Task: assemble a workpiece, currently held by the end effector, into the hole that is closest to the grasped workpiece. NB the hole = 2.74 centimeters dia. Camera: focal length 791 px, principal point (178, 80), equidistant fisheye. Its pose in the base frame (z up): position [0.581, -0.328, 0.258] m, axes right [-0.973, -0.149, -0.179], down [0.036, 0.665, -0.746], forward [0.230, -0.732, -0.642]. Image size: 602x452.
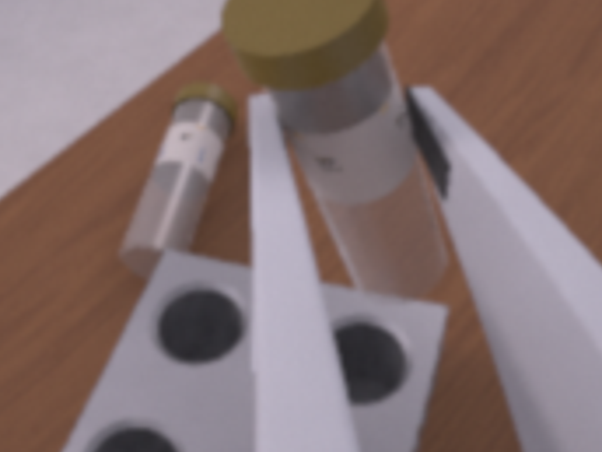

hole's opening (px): (360, 358)
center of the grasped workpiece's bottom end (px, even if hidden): (399, 265)
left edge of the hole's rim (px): (313, 357)
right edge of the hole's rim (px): (406, 359)
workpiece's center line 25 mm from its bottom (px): (379, 209)
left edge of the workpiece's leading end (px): (357, 270)
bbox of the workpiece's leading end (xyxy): [358, 229, 441, 303]
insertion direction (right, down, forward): [0.18, 0.75, 0.64]
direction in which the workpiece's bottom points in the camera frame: [0.39, 0.69, 0.60]
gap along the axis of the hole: 40.8 mm
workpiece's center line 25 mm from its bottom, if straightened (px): (402, 203)
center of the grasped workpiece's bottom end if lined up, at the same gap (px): (360, 282)
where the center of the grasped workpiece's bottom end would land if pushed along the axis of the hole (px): (394, 343)
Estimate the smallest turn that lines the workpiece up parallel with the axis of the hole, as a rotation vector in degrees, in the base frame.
[2, -13, 0]
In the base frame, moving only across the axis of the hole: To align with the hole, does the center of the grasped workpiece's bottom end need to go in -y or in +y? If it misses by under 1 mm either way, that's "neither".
+y
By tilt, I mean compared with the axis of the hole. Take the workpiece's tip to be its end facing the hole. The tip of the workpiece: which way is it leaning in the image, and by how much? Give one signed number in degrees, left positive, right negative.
-13°
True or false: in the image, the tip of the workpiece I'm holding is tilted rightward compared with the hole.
True
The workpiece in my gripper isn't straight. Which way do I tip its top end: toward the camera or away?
Away from the camera.
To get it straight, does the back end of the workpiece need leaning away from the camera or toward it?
Away from the camera
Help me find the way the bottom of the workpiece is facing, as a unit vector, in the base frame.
[-0.22, -0.04, -0.97]
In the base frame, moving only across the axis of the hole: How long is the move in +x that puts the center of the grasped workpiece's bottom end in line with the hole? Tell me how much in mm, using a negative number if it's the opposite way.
10.0
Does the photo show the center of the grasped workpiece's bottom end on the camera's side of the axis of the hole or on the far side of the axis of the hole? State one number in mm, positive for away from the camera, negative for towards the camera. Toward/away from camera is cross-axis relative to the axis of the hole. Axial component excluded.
5.3
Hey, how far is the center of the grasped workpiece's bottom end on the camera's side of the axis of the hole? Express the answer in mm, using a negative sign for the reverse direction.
-5.3
